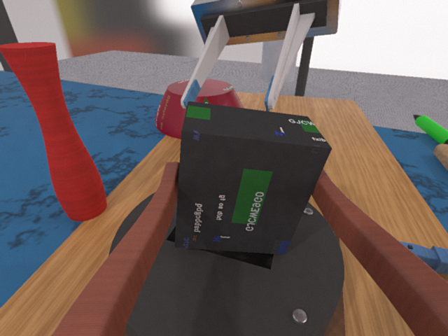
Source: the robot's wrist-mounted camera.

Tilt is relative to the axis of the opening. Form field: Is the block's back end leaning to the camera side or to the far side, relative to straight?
The back end leans 2° to the camera side.

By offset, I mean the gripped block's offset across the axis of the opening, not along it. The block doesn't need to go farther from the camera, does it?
Yes, it does.

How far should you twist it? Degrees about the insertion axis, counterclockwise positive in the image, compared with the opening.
-21

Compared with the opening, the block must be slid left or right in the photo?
Left

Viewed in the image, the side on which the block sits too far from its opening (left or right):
Right

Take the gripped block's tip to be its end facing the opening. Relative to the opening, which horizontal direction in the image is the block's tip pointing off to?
Left

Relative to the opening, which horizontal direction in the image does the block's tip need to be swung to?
Right

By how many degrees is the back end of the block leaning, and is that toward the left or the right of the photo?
8°, toward the right.
